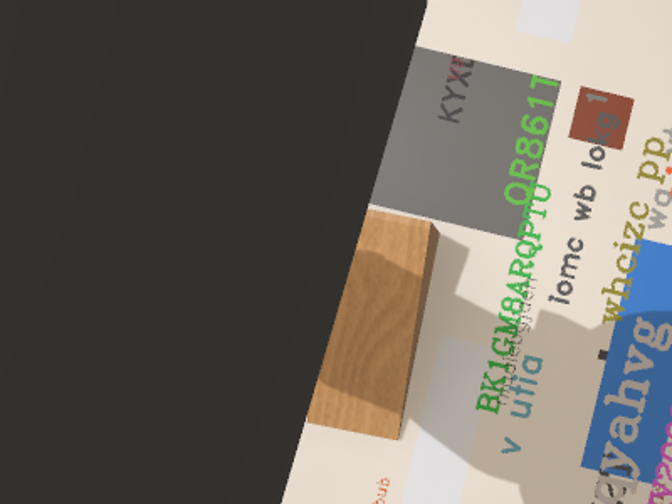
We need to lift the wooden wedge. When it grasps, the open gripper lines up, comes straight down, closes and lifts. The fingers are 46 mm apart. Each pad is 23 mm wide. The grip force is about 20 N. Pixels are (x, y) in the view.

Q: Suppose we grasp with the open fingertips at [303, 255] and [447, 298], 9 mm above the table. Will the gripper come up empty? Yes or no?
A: No
